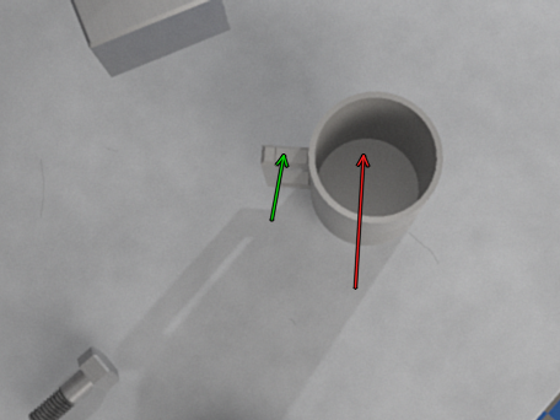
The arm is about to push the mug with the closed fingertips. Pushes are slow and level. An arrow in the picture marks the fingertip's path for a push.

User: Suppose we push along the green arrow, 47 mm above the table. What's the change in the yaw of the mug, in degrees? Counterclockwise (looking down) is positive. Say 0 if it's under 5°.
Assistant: -33
